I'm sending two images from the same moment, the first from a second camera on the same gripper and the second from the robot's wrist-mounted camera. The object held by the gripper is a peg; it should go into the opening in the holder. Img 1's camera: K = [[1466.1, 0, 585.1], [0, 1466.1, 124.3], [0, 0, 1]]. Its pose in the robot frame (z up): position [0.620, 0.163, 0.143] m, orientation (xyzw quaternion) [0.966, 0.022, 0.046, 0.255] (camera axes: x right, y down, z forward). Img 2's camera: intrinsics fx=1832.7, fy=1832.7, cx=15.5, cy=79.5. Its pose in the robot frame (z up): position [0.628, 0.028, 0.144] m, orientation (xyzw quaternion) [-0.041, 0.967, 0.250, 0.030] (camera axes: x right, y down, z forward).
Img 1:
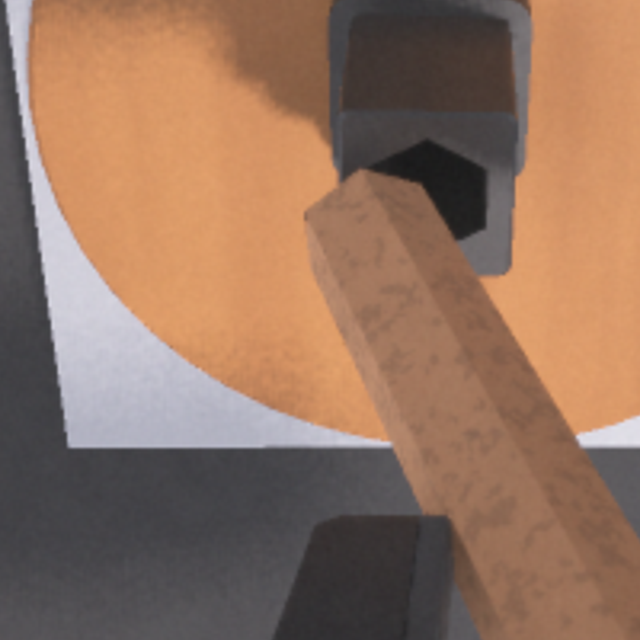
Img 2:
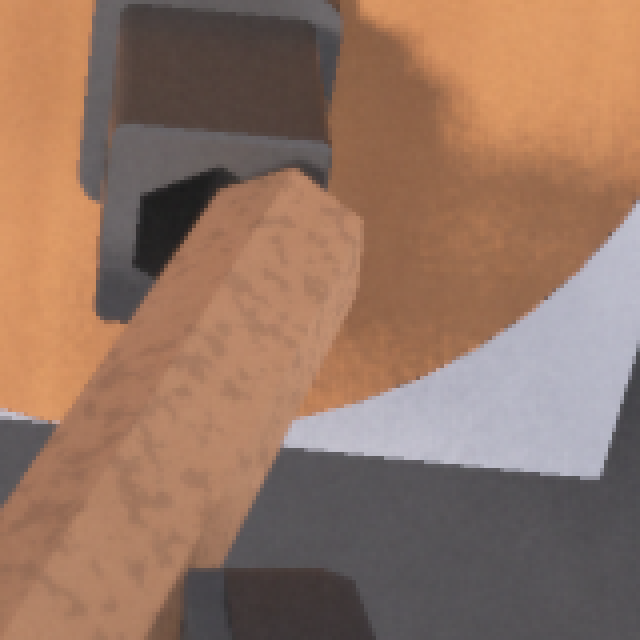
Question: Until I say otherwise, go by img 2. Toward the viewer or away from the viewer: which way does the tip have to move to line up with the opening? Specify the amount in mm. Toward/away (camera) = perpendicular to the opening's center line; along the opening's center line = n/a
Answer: away, 0.7 mm
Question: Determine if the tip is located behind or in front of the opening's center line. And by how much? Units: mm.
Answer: in front, 0.7 mm
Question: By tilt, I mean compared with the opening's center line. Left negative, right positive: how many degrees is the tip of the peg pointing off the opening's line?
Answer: 19°
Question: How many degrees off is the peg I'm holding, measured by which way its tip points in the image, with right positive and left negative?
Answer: 19°
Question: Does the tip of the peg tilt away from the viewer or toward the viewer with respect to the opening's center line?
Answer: away
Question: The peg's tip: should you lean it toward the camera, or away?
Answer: toward
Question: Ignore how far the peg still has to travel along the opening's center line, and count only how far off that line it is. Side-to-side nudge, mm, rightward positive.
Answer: -5.2 mm
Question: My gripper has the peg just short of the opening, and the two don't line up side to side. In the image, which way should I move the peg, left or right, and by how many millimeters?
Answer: Left, 5.2 mm
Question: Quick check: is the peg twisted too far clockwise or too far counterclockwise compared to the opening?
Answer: counterclockwise
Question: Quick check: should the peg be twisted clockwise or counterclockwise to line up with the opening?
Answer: clockwise
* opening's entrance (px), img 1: [427, 198]
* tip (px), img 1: [365, 226]
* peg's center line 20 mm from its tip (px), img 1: [446, 376]
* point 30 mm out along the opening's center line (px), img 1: [420, 446]
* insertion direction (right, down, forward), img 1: [-0.08, -0.49, 0.87]
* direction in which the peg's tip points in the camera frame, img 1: [-0.40, -0.48, 0.78]
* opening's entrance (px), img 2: [210, 238]
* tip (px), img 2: [287, 241]
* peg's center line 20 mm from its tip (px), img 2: [189, 409]
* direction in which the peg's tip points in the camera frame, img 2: [0.40, -0.41, 0.82]
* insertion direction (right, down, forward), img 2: [0.08, -0.48, 0.87]
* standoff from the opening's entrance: 1.9 mm
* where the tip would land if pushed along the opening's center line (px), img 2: [286, 226]
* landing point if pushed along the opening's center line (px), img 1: [366, 213]
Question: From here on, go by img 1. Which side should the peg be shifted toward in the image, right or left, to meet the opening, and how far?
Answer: Right, 4.9 mm
